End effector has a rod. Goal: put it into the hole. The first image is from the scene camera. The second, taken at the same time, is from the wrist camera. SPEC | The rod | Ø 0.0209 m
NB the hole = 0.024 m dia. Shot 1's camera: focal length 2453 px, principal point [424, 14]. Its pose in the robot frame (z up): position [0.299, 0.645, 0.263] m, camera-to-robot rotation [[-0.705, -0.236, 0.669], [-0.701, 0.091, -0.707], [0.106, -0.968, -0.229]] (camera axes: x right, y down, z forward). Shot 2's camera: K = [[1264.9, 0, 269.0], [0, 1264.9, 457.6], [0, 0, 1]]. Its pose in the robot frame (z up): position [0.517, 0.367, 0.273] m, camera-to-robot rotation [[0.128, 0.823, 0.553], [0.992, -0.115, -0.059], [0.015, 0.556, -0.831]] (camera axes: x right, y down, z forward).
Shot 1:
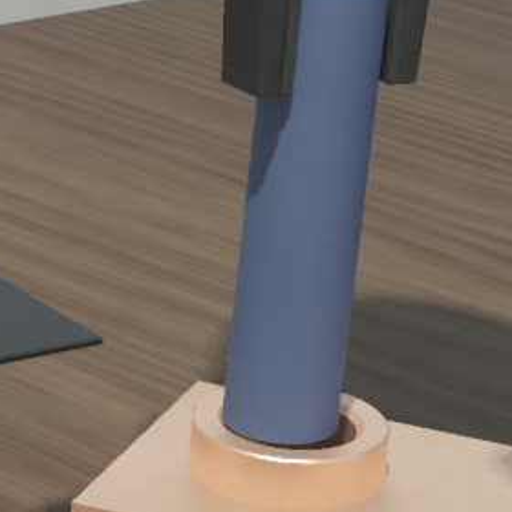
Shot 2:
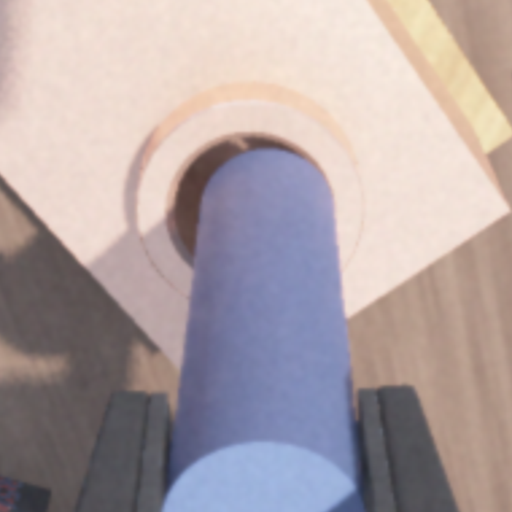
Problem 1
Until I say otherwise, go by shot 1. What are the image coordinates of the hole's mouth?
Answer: [291, 419]
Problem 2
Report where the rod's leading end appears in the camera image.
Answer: [279, 420]
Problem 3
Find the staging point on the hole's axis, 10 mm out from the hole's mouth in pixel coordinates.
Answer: [296, 367]
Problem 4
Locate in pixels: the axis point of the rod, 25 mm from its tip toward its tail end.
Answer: [294, 288]
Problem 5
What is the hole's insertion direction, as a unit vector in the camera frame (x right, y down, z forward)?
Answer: [-0.11, 0.97, 0.23]
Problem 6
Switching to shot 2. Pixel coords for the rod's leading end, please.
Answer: [267, 214]
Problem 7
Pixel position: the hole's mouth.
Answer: [250, 214]
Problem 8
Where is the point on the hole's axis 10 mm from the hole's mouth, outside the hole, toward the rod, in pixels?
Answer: [250, 241]
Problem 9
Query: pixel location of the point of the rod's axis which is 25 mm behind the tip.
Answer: [267, 285]
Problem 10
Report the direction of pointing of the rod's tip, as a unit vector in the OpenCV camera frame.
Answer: [0.00, -0.56, 0.83]
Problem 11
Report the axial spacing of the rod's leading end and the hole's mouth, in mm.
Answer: 0.3
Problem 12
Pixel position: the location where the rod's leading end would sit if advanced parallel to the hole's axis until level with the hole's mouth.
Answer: [267, 213]
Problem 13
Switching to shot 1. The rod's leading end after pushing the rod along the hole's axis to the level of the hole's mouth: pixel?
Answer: [279, 422]
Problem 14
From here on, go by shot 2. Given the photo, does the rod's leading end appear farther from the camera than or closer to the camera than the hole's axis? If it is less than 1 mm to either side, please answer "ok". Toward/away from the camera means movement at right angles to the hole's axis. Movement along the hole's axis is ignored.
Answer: ok
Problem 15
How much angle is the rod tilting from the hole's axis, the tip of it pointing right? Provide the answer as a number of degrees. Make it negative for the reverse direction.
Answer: 1
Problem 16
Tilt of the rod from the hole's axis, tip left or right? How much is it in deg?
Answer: 1 degree right
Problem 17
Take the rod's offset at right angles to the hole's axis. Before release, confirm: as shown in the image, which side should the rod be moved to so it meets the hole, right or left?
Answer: Left
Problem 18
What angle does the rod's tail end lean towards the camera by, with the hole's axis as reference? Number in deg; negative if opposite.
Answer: 0
